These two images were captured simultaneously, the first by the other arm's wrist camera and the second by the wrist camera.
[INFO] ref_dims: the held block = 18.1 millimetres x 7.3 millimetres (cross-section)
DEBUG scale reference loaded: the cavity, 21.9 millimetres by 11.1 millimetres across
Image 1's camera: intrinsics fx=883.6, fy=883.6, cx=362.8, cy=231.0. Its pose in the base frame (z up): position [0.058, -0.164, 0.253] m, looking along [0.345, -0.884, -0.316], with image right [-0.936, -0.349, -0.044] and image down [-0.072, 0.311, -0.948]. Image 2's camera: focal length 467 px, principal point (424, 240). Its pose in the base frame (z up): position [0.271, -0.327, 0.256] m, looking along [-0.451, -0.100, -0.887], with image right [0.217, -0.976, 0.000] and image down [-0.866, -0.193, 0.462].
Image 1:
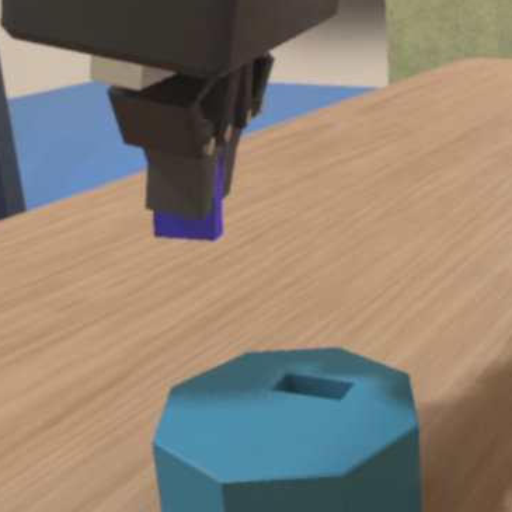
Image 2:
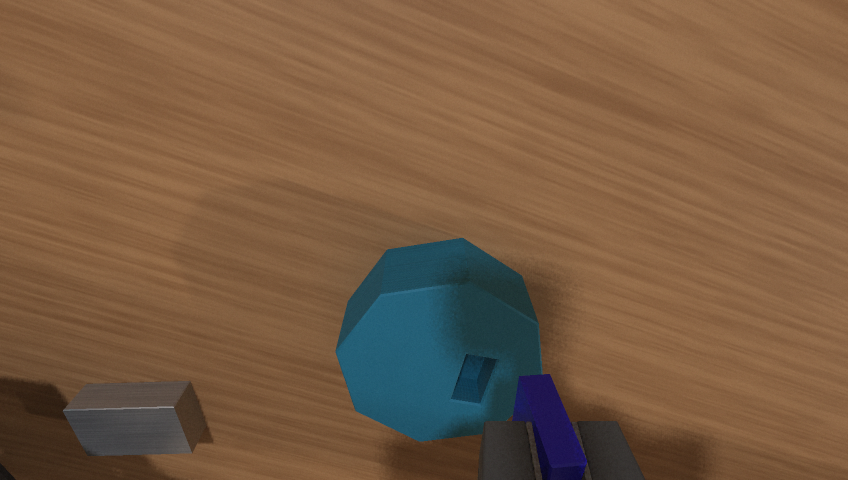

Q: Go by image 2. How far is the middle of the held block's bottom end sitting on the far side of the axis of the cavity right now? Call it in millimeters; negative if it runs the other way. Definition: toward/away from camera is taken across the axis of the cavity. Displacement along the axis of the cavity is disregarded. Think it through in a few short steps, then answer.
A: Image 2: leading end at (529, 400), cavity at (473, 380)
Image 1: leading end at (188, 236), cavity at (312, 384)
Let g be the gap along the axis, d the offset away from image 2's camera, and s the offset to the right in image 2
s ≈ 14.7 mm
In image 2 it looks 5.8 mm out along the axis: 0.7 g + 0.71 d - 0.04 s = 5.8
In image 1 it looks -32.5 mm across the axis (right is positive): 1.0 d + 0.02 s = -32.5
Solving: g = 42.4 mm, d = -32.8 mm
Final answer: -32.8

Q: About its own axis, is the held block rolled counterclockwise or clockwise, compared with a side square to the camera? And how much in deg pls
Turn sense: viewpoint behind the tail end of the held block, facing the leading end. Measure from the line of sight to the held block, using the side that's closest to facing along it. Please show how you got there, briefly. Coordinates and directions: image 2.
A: Across its leading end, its midline runs from (516, 401) to (542, 399)
Square to the camera, that would run from (516, 404) to (542, 396)
So it's rolled about 20° clockwise
Final answer: clockwise, 20°

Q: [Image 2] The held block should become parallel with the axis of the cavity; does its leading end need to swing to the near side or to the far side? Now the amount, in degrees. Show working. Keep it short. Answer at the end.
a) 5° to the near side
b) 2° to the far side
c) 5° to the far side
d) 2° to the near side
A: Leading end at (529, 400)
20 mm back along its center line: (557, 479)
If it were straight, that would be at (548, 475)
The difference has a component of 5.2 px to the far side
At about 3.15 px/mm, that's 5.2 / 3.15 = 1.7 mm
Its tail end leans asin(1.7 / 20) = 5° that way, so its leading end points to the near side
Final answer: c

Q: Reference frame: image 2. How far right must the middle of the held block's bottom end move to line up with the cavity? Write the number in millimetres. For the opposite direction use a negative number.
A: -14.7

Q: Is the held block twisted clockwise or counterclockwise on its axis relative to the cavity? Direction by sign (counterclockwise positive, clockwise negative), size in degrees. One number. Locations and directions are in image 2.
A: +13

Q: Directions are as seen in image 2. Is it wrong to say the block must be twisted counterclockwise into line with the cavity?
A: Yes

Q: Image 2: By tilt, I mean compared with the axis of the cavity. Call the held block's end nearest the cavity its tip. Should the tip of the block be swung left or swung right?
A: It should be swung right.

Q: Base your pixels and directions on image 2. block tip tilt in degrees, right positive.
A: -5
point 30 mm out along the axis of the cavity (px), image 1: (305, 288)
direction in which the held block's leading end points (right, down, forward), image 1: [-0.03, 0.97, 0.23]
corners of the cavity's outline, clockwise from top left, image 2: (466, 355), (497, 360), (480, 405), (450, 400)
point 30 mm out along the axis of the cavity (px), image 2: (482, 454)
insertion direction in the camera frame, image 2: [0.00, -0.46, 0.89]
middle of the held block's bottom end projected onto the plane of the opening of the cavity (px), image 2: (502, 299)
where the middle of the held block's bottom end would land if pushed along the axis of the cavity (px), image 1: (203, 369)
